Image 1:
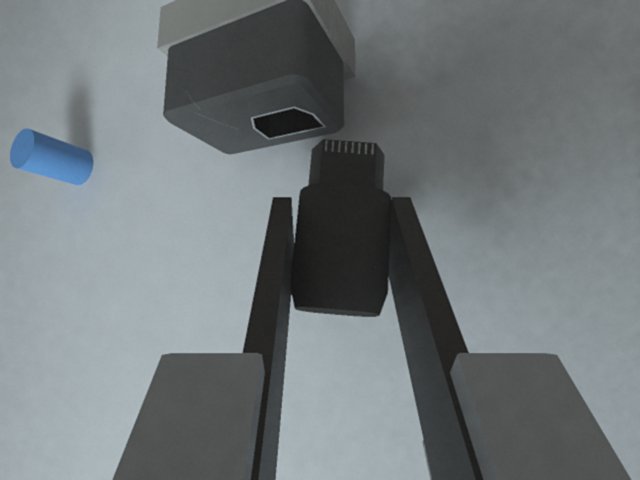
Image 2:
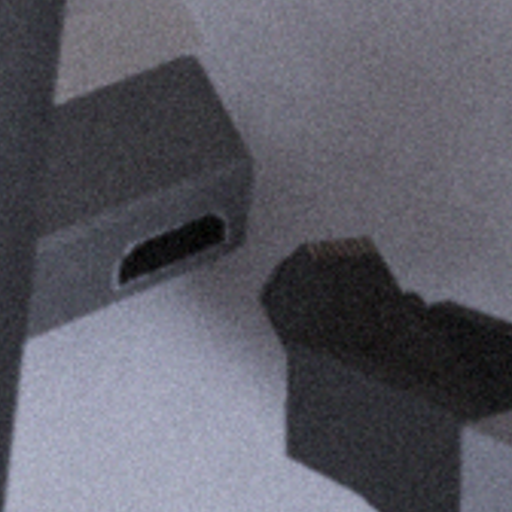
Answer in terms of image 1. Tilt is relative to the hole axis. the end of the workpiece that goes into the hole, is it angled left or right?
right
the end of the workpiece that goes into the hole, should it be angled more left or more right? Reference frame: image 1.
left
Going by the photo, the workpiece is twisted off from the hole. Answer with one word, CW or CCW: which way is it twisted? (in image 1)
CW
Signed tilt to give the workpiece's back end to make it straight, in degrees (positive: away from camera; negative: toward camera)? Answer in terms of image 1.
+6°
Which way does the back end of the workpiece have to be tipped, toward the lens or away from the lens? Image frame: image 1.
Away from the lens
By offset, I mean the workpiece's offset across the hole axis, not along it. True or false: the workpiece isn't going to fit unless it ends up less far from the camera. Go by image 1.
False
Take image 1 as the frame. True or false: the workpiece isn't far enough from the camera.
True
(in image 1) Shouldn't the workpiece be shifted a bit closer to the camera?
No
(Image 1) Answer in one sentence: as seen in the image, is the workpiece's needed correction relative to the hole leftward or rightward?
Its needed correction is leftward.
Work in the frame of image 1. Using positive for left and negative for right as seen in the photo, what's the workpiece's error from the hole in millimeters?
-20.5 mm
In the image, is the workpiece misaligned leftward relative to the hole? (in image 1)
No
